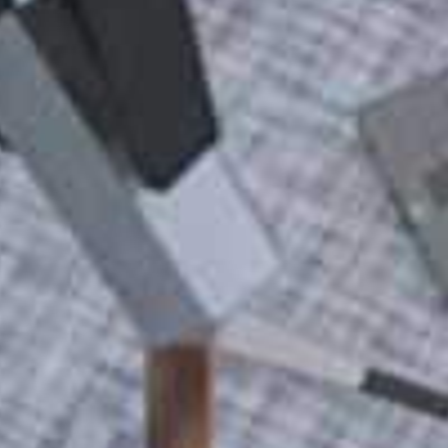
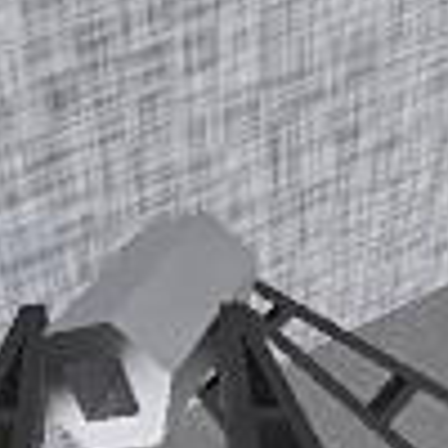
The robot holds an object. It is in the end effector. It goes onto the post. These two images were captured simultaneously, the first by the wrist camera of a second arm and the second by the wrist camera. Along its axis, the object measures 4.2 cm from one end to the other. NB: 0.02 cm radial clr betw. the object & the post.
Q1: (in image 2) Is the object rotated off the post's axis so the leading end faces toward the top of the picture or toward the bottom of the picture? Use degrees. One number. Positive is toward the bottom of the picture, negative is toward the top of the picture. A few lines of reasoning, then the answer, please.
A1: Leading end at (197, 270)
30 mm back along its center line: (132, 350)
If it were straight, that would be at (214, 276)
The difference has a component of 76.6 px toward the bottom of the picture
At about 6.67 px/mm, that's 76.6 / 6.67 = 11.5 mm
Its back end leans asin(11.5 / 30) = 23° that way, so its leading end points toward the top of the picture
So: -23
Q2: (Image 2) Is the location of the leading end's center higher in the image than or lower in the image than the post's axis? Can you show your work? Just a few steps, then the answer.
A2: Leading end at (197, 270), post at (170, 283)
Gap along the axis ≈ 5.8 mm
Pushed straight on, it lands at (194, 268)
Its miss has a component of 14.2 px toward the top of the picture
Scale that way ≈ 5.66 px/mm
Offset = 14.2 / 5.66 = 2.5 mm
So: higher
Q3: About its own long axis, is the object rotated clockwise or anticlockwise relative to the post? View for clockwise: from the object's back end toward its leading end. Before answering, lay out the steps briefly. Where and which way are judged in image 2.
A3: Across its leading end, its midline runs from (177, 216) to (217, 321)
Matched to the post, that would run from (156, 228) to (238, 311)
So it's rolled about 27° clockwise
So: clockwise
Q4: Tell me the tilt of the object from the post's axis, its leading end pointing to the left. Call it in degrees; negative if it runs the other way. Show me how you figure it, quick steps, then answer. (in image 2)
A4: Leading end at (197, 270)
30 mm back along its center line: (132, 350)
If it were straight, that would be at (214, 276)
The difference has a component of 79.8 px to the left
At about 6.67 px/mm, that's 79.8 / 6.67 = 12.0 mm
Its back end leans asin(12.0 / 30) = 24° that way, so its leading end points to the right
So: -24
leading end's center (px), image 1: (215, 294)
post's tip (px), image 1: (180, 331)
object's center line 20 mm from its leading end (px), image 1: (130, 163)
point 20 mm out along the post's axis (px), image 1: (180, 182)
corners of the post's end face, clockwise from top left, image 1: (148, 318), (216, 320), (213, 346), (142, 344)
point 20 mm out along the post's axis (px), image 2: (178, 288)
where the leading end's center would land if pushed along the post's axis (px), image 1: (214, 336)
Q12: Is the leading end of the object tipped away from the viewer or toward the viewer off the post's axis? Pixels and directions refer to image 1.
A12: toward
